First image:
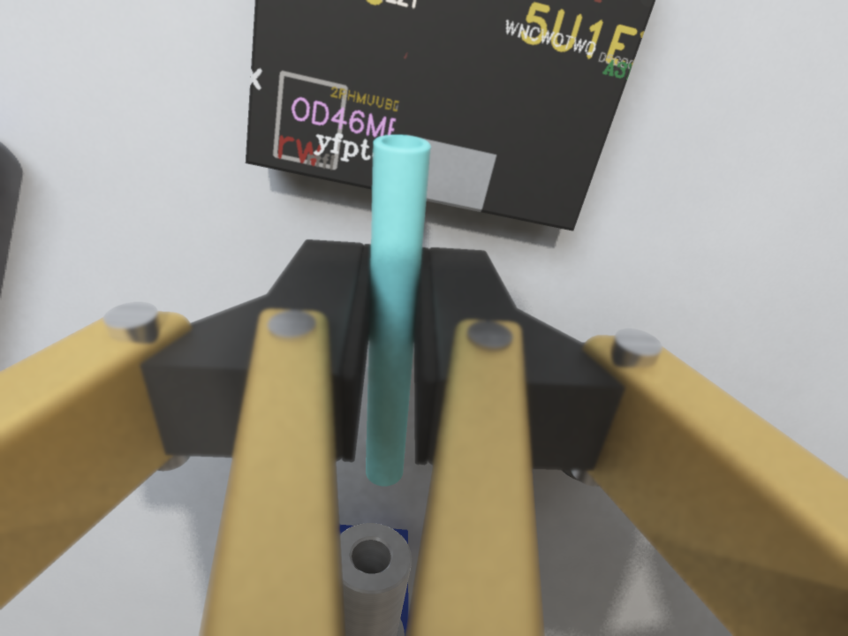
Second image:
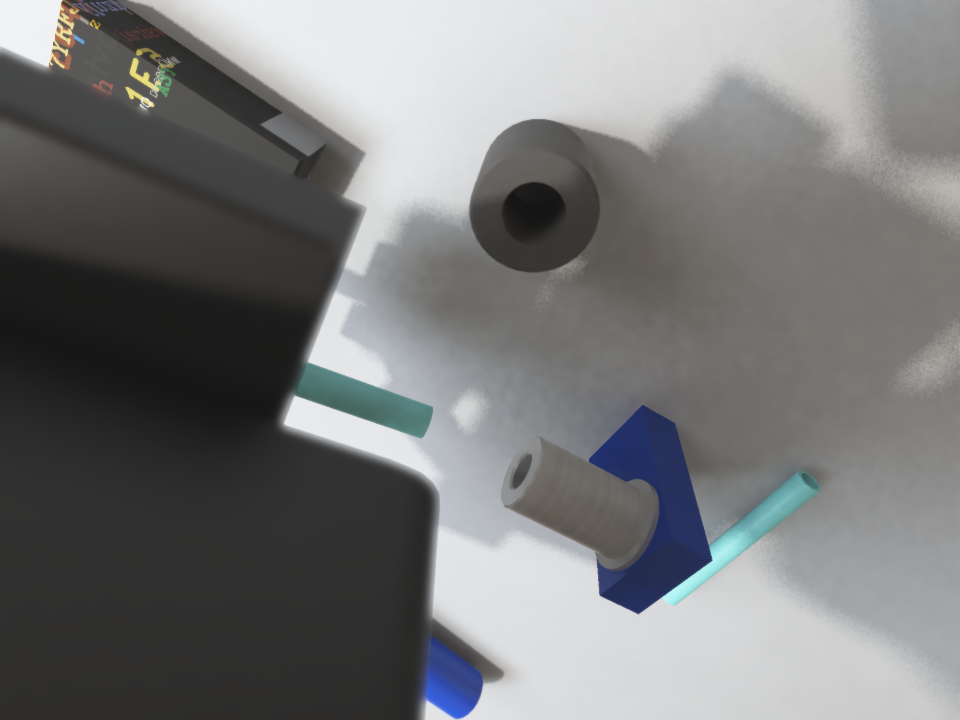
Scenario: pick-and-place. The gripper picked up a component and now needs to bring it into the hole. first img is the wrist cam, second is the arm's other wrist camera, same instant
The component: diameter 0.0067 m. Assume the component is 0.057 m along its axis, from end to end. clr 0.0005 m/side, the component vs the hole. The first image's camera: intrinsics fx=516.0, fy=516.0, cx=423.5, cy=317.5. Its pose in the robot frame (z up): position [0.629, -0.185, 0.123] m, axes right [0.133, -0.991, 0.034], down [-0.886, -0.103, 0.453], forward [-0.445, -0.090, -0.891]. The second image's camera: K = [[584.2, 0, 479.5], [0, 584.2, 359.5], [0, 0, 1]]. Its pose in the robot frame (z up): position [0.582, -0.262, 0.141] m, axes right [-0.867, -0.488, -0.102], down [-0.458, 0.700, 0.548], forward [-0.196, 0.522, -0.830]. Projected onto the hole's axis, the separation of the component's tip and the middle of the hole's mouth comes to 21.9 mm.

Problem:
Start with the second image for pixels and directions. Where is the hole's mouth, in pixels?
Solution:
(520, 470)
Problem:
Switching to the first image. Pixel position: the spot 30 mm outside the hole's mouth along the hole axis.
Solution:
(390, 434)
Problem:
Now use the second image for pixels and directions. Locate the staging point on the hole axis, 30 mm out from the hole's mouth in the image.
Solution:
(389, 403)
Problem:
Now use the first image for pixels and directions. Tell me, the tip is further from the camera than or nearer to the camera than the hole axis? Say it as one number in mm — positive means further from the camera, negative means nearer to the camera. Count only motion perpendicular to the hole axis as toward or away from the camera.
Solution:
0.0
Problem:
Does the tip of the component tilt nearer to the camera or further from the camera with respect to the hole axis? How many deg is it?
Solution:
7° further
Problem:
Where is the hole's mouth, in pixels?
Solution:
(371, 554)
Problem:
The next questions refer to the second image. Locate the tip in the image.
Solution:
(426, 422)
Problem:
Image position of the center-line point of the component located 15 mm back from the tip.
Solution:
(353, 397)
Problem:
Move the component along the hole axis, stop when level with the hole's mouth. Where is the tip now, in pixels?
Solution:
(520, 470)
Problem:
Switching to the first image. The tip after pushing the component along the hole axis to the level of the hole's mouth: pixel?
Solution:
(371, 554)
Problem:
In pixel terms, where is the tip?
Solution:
(384, 470)
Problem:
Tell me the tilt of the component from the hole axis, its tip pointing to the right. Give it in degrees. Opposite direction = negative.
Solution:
4
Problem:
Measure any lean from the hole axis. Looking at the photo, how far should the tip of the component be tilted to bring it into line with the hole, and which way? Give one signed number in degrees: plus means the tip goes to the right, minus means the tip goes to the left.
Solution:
-4°
